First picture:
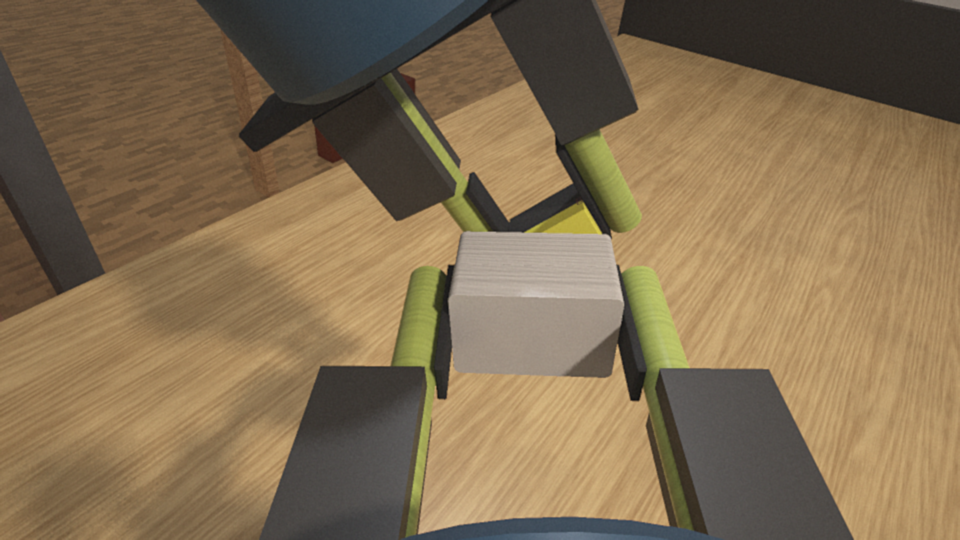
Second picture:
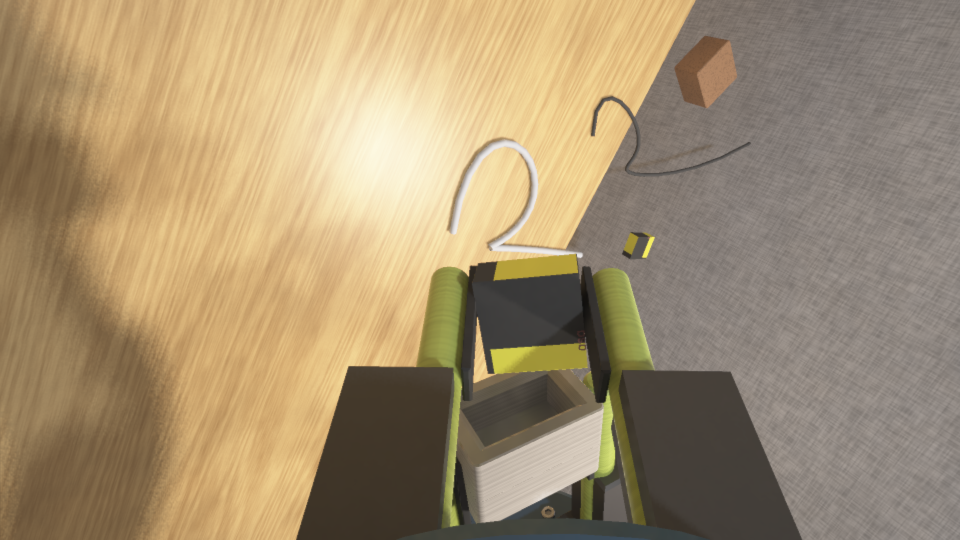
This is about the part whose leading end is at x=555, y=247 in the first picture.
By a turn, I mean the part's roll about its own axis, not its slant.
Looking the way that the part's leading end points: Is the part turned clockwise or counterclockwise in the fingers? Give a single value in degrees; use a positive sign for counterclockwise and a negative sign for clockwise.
-4
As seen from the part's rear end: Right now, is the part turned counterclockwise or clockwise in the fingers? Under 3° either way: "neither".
clockwise
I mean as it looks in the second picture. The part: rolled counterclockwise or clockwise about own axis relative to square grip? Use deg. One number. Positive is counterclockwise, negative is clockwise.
-4
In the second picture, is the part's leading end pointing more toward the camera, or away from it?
away
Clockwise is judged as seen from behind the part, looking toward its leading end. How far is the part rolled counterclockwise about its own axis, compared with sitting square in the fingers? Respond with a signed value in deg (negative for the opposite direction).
-4
